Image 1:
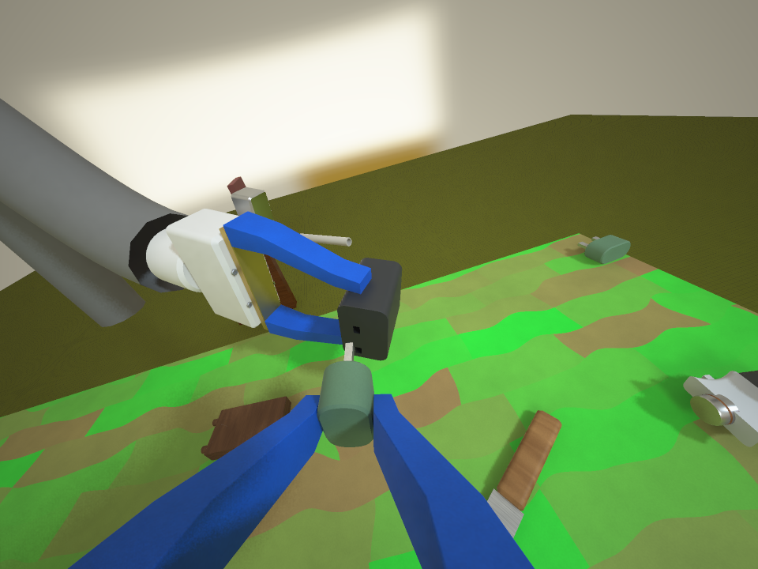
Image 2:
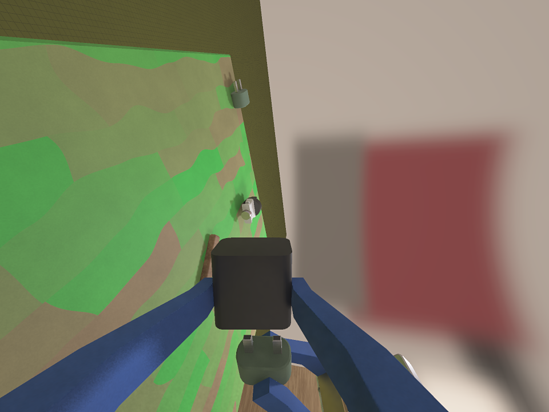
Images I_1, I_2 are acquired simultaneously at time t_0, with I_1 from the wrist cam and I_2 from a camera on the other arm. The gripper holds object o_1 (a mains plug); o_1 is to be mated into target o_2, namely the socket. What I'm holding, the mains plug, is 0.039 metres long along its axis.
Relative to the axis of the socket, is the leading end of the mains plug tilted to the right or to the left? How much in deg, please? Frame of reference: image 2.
Left, 4°
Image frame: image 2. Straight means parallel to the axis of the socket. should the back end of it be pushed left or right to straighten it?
left
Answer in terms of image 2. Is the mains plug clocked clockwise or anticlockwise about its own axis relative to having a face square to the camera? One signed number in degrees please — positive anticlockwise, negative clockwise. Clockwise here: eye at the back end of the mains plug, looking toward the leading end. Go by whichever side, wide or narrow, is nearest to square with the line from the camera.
13
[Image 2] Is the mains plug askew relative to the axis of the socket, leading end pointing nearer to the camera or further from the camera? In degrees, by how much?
Nearer, 14°
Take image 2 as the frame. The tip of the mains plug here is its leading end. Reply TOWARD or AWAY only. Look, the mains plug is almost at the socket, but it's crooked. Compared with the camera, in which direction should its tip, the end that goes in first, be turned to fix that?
AWAY
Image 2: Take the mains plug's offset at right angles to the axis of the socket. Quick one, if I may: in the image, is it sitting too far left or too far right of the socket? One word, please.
right
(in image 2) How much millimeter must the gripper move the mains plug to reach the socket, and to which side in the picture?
12.1 mm to the left
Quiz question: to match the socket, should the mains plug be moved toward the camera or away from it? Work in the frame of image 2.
Toward it
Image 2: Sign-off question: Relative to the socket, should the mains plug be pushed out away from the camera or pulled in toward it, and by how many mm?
In toward the camera, 2.5 mm
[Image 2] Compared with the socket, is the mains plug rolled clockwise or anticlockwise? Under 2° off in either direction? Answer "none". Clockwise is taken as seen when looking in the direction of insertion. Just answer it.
Anticlockwise
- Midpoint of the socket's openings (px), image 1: (357, 340)
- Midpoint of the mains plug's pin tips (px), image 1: (352, 357)
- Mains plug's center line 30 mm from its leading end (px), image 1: (348, 409)
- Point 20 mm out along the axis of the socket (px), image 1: (348, 366)
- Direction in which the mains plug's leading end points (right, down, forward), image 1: [-0.01, -0.62, 0.79]
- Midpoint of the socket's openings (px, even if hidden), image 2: (244, 316)
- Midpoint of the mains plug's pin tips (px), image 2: (262, 337)
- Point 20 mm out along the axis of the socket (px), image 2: (245, 341)
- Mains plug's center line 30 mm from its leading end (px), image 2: (264, 361)
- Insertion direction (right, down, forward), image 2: [0.00, -0.99, -0.17]
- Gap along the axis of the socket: 20.8 mm
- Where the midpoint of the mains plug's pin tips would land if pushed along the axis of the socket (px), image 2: (261, 312)
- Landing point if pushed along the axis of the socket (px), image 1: (362, 330)
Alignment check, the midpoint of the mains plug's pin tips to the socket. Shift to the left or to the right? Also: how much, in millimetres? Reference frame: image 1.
Left, 0.7 mm
